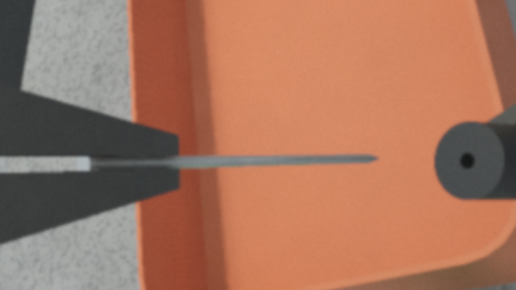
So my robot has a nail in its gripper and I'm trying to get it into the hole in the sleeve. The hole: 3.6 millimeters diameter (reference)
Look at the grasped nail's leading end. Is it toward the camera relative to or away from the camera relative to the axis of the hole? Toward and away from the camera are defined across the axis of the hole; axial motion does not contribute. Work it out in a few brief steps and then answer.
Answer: Tip at (379,158), hole at (467,160)
Gap along the axis ≈ 19.2 mm
Pushed straight in, it lands at (440,160)
Its miss has a component of 26.7 px away from the camera
Scale that way ≈ 3.94 px/mm
Offset = 26.7 / 3.94 = 6.8 mm
Answer: Away
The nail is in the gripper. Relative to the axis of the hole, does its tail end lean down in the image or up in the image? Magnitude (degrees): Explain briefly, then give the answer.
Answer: Tip at (379,158)
50 mm back along its center line: (179,162)
If it were straight, that would be at (173,149)
The difference has a component of 11.9 px down in the image
At about 5.77 px/mm, that's 11.9 / 5.77 = 2.1 mm
Its tail end leans asin(2.1 / 50) = 2° that way, so its tip points up in the image
Answer: Down, 2°
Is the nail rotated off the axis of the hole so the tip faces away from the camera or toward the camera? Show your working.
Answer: If it were straight, the nail would be seen about 43° from end-on
It's seen about 41° from end-on
Its tail end leans 43 - 41 = 2° toward the camera, so its tip points away from the camera
Answer: Away
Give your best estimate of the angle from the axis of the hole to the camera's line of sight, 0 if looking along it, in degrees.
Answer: 37°
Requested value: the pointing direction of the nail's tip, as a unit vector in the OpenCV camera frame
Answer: [0.85, -0.02, 0.52]
